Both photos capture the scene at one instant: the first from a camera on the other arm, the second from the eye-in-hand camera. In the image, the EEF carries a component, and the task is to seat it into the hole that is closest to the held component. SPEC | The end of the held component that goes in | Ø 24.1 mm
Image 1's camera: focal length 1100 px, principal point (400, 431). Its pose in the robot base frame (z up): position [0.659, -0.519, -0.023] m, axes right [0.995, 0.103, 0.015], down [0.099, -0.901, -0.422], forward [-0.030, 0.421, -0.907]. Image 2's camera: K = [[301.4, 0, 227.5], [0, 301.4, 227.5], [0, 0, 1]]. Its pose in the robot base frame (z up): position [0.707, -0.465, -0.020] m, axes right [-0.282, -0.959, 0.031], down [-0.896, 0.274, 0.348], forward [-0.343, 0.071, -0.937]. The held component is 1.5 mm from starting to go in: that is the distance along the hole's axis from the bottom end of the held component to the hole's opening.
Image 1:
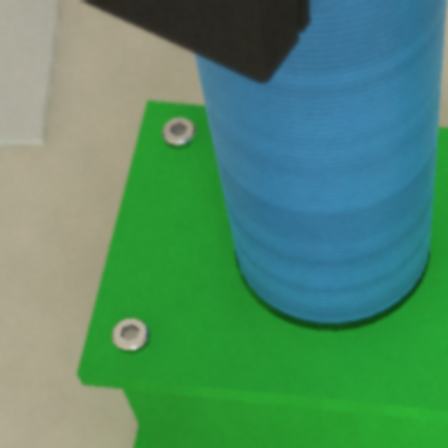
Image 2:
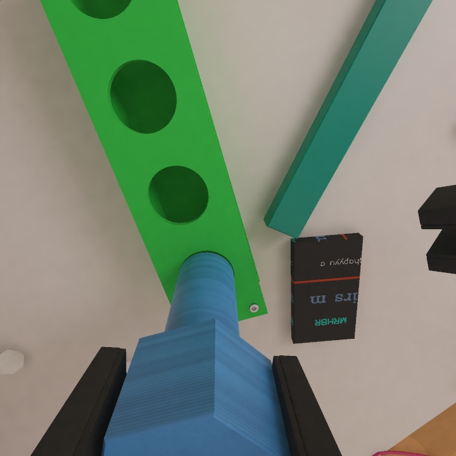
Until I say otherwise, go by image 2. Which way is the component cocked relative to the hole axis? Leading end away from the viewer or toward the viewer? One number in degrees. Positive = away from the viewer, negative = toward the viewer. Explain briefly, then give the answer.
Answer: Leading end at (206, 277)
50 mm back along its center line: (199, 366)
If it were straight, that would be at (199, 366)
The difference has a component of 0.2 px toward the viewer
At about 2.76 px/mm, that's 0.2 / 2.76 = 0.1 mm
Its rear end leans asin(0.1 / 50) = 0° that way
=> 0
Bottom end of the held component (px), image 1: (333, 238)
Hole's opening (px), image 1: (333, 246)
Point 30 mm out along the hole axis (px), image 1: (320, 74)
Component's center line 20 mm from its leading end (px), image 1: (325, 130)
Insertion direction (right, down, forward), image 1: [-0.01, 0.42, 0.91]
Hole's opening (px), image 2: (206, 275)
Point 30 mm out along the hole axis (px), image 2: (203, 318)
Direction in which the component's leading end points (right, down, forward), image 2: [-0.03, -0.35, 0.94]
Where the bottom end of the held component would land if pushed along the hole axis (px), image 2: (206, 275)
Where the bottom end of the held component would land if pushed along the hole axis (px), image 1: (333, 245)
